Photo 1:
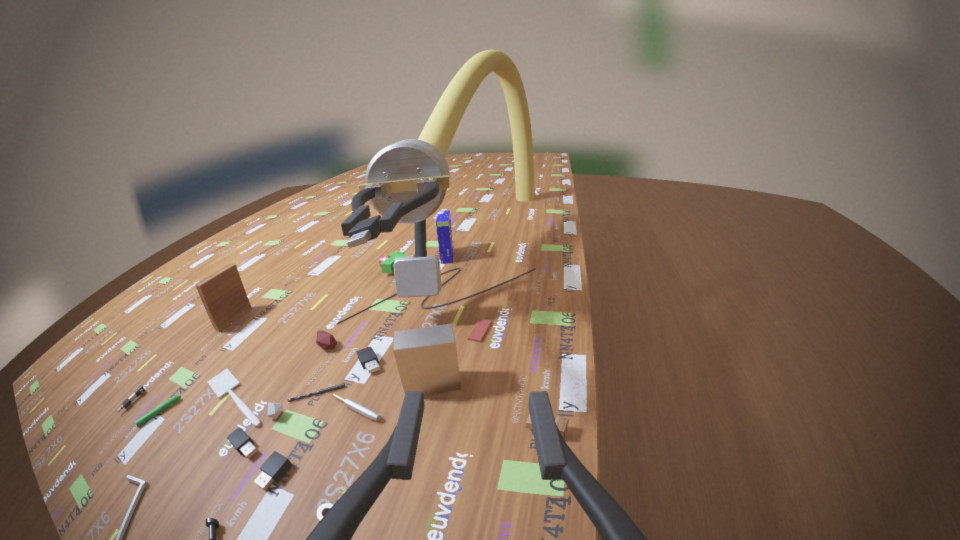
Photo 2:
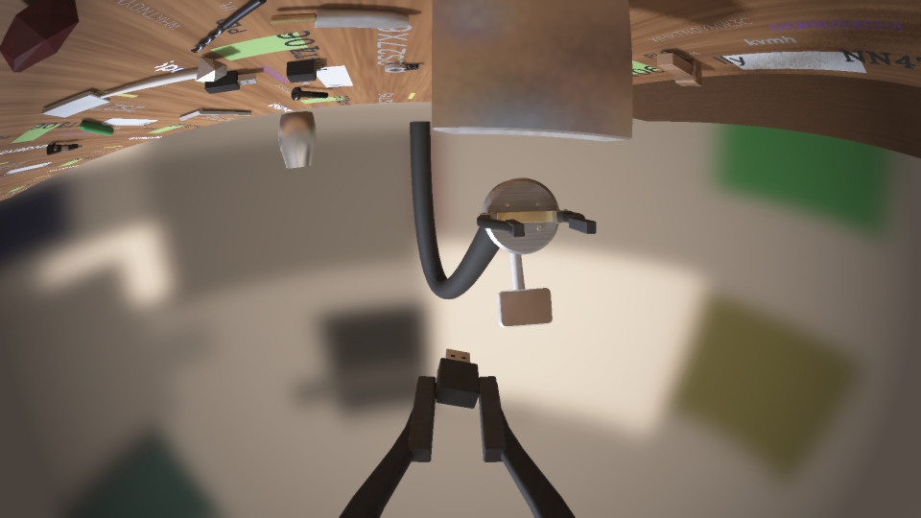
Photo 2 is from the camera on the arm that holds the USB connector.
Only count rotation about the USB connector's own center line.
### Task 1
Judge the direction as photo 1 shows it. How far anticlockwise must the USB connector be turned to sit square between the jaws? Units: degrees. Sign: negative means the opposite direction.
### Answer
-13

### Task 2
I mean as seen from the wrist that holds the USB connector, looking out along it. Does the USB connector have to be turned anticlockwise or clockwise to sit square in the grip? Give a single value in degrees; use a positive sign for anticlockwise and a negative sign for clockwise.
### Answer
13

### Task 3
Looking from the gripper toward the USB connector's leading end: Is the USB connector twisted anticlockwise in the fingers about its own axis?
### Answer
No
